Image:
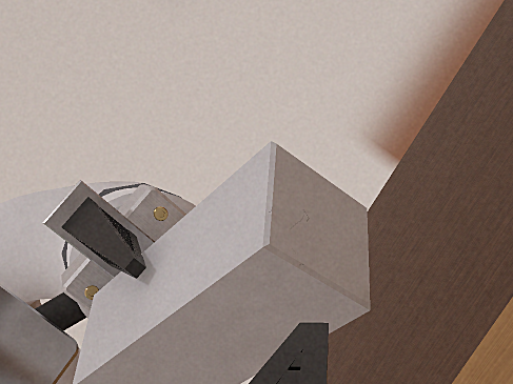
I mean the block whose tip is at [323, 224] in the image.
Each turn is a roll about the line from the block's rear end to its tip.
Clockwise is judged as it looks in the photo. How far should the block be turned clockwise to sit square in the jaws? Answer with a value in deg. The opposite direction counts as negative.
15.2
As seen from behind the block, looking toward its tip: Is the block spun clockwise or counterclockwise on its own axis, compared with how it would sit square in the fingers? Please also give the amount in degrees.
15.2° clockwise
